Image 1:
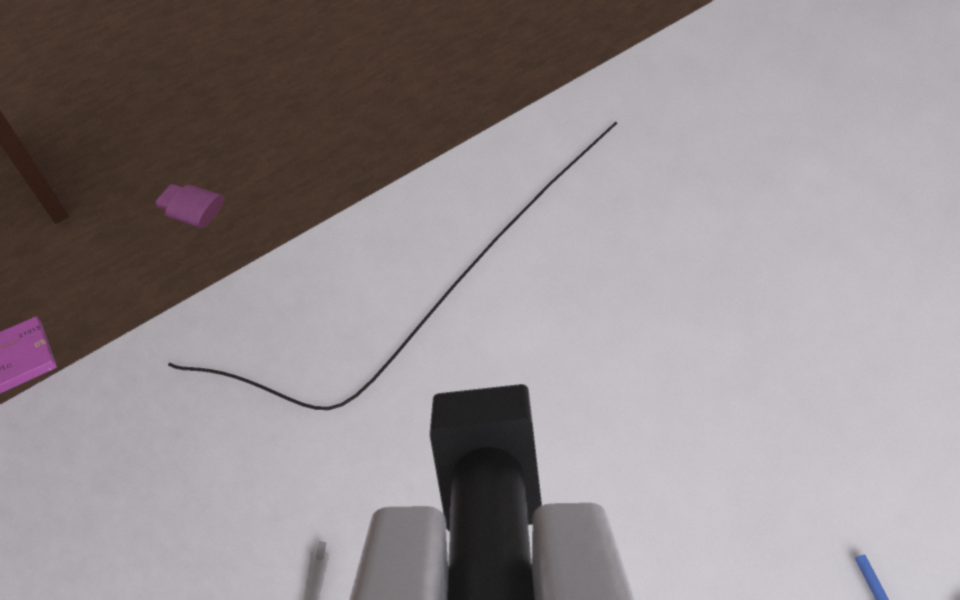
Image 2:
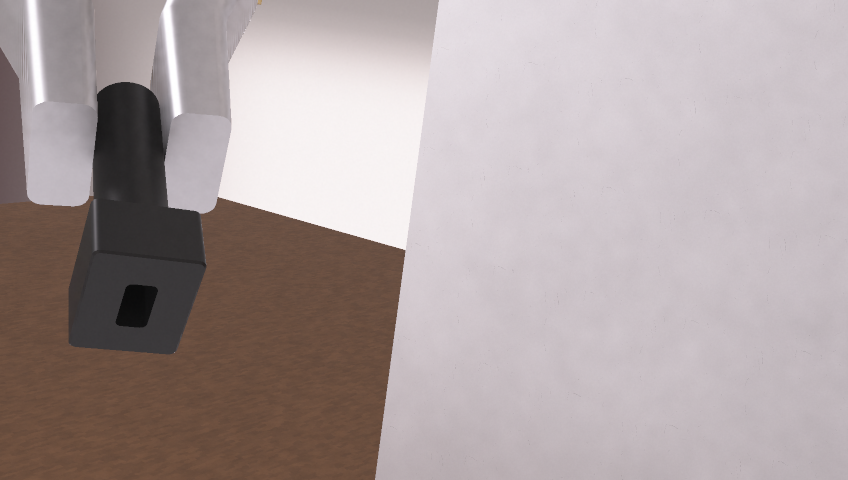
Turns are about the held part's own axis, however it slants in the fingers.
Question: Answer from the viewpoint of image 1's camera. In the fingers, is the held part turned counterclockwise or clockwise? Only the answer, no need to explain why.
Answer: counterclockwise
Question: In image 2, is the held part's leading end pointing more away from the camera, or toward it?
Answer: toward
